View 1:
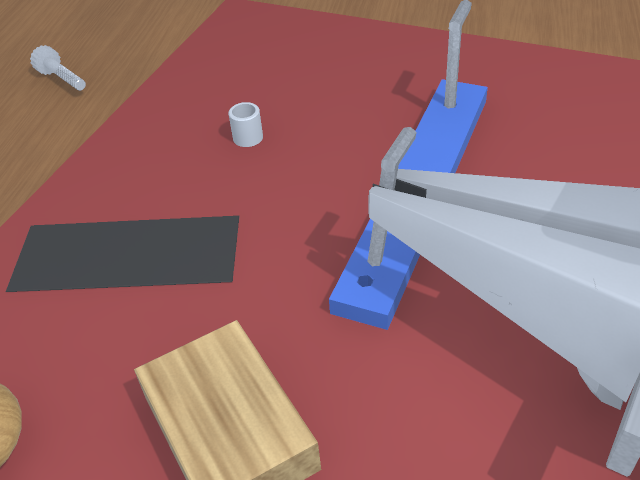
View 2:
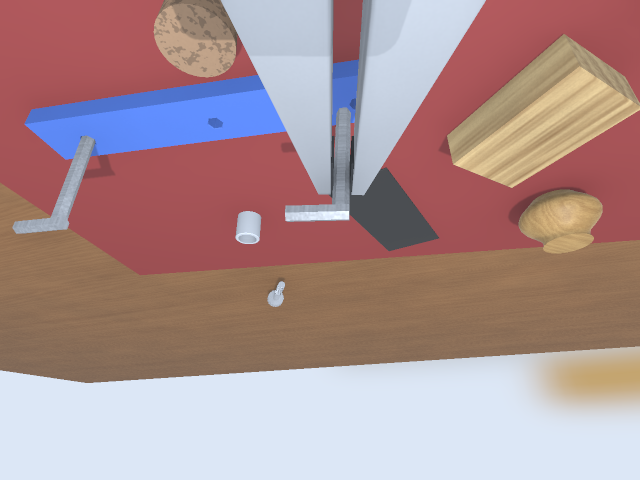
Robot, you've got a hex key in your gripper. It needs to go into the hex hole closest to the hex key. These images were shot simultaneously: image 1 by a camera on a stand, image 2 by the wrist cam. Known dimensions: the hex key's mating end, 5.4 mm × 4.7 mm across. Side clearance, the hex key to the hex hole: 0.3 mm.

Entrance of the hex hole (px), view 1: (365, 280)
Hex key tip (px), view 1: (374, 262)
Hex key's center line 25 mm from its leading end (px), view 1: (382, 212)
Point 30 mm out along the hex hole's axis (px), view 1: (363, 221)
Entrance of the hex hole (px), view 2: (357, 104)
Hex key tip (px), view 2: (343, 112)
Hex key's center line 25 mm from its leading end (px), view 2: (342, 159)
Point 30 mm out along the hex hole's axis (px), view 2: (361, 166)
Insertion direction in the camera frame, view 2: [0.00, -0.88, 0.47]
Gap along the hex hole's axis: 5 mm
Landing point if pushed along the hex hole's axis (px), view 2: (343, 102)
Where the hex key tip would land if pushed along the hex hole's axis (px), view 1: (374, 271)
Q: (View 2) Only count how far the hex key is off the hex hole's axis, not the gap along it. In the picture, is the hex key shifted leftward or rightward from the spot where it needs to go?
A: It's shifted leftward.
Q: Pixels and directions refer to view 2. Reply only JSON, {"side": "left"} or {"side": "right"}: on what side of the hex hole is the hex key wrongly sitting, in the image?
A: {"side": "left"}
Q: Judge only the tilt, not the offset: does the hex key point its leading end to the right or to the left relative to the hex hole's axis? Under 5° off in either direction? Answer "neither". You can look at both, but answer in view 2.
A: neither
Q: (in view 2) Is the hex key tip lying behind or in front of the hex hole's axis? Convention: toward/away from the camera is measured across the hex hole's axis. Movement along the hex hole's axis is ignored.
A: In front
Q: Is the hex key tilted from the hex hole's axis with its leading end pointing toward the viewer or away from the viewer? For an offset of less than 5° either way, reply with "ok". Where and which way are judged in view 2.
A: Away
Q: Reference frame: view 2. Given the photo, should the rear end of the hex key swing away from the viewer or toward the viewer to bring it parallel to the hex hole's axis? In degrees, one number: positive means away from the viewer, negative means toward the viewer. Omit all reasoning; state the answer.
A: 6
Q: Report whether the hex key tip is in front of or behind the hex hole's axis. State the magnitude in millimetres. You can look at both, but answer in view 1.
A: Behind, 4 mm
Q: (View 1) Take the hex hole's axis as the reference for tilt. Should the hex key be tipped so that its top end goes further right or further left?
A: left
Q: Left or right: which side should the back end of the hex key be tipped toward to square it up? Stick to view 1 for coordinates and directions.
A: Left
